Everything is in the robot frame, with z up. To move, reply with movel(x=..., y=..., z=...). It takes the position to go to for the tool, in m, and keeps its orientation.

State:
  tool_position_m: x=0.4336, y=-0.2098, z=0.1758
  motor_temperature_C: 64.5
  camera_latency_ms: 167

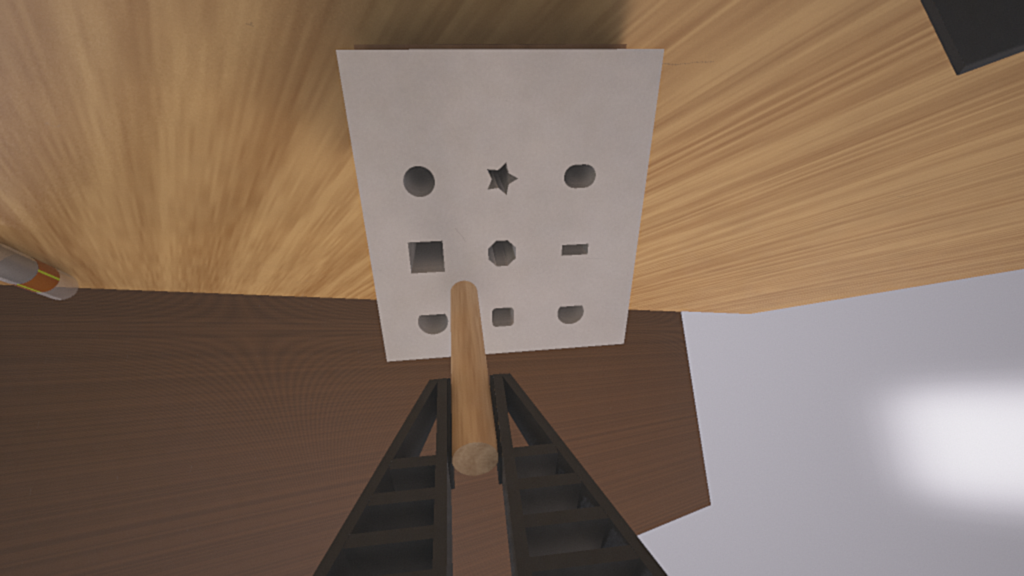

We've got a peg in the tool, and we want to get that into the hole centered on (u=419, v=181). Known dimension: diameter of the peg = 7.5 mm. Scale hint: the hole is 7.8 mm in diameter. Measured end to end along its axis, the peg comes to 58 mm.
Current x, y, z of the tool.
x=0.4336, y=-0.2098, z=0.1758
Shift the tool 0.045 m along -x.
movel(x=0.3886, y=-0.2098, z=0.1758)
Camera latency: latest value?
167 ms
